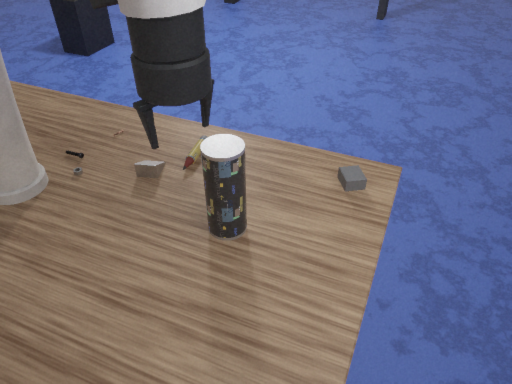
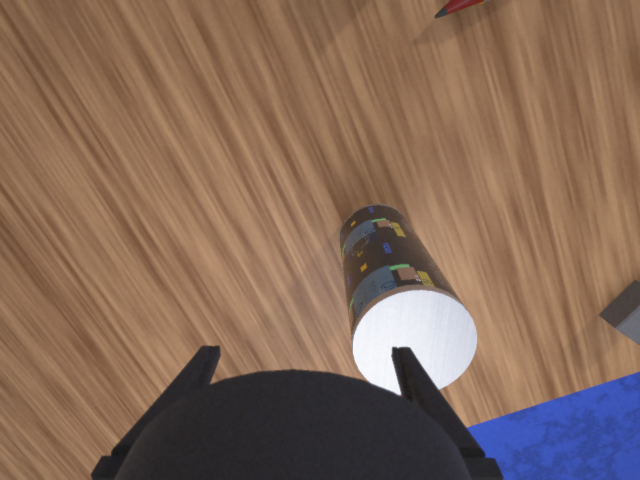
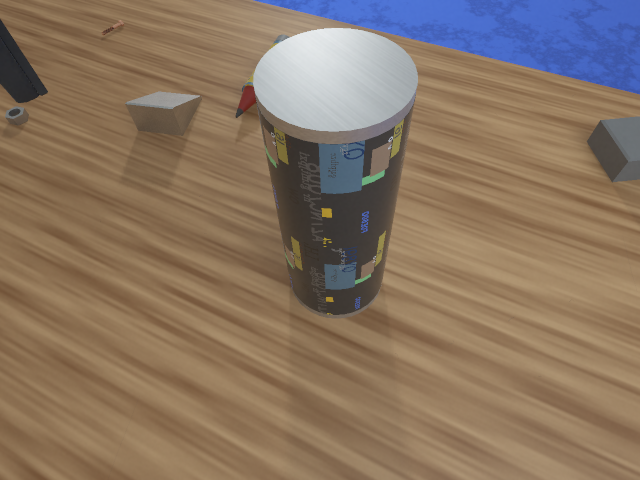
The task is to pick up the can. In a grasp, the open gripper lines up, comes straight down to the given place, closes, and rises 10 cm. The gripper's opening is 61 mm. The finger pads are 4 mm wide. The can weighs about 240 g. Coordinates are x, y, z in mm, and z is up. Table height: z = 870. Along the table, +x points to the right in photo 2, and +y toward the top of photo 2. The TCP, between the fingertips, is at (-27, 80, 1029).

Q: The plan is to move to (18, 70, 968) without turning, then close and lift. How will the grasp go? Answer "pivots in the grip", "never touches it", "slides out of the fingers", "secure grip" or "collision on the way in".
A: secure grip

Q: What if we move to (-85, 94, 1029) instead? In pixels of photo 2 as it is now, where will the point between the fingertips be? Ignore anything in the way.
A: (137, 316)

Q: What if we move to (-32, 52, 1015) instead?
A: (296, 388)

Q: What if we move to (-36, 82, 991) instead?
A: (289, 296)

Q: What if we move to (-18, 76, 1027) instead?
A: (331, 359)

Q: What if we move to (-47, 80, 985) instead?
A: (266, 292)

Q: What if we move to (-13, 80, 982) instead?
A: (338, 290)

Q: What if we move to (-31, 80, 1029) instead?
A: (294, 350)

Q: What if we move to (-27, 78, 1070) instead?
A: (300, 455)
